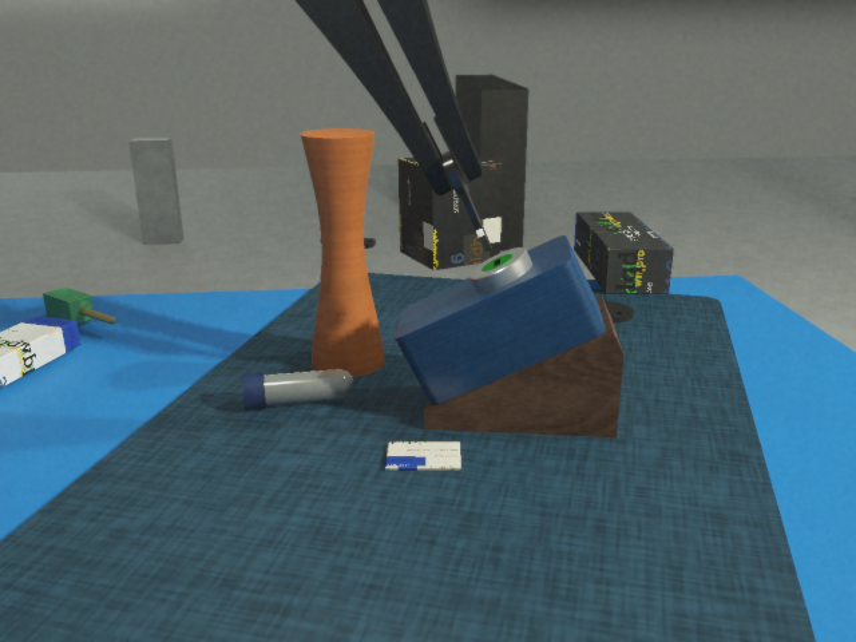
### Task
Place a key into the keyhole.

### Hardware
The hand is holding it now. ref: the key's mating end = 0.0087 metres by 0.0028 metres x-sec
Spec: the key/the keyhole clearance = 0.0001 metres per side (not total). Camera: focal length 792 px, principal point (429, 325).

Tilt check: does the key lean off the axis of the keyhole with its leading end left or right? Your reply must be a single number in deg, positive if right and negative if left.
-2.9

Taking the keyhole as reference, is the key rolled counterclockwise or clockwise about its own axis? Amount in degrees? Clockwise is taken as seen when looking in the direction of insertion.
Can't tell exactly from this view: probably between 22.0° clockwise and 9.0° counterclockwise. I'd look again from closer, or from another side.

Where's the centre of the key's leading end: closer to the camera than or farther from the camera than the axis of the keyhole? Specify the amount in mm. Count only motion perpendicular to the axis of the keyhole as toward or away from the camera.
Unclear from this view: somewhere between 6 mm closer and 4 mm farther. I'd look again from closer, or from another side.
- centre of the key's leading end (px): (488, 250)
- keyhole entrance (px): (497, 262)
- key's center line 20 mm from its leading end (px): (470, 207)
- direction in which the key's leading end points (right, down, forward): [0.41, 0.85, 0.34]
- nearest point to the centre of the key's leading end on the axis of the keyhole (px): (490, 249)
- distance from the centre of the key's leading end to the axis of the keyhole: 1 mm
